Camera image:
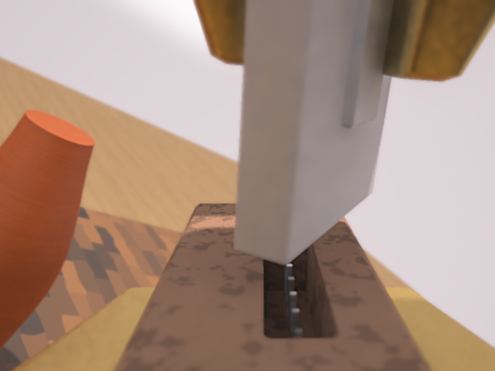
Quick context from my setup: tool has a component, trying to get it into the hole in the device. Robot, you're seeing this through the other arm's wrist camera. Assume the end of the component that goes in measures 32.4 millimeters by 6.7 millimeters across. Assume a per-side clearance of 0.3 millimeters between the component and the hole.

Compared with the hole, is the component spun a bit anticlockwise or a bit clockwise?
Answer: clockwise

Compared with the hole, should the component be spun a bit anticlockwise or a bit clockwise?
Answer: anticlockwise

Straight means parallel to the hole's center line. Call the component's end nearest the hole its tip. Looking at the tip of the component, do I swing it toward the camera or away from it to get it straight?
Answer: Toward

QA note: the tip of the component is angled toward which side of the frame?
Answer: Left

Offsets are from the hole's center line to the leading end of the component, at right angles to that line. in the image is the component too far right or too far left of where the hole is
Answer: too far right

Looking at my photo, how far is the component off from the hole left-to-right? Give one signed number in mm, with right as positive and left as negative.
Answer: +3 mm

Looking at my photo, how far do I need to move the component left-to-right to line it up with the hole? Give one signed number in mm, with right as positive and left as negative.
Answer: -3 mm

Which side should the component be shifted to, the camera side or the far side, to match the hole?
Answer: The camera side, 6 mm.

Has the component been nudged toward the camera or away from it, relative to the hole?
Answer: Away from it

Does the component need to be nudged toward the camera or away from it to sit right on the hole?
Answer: Toward it
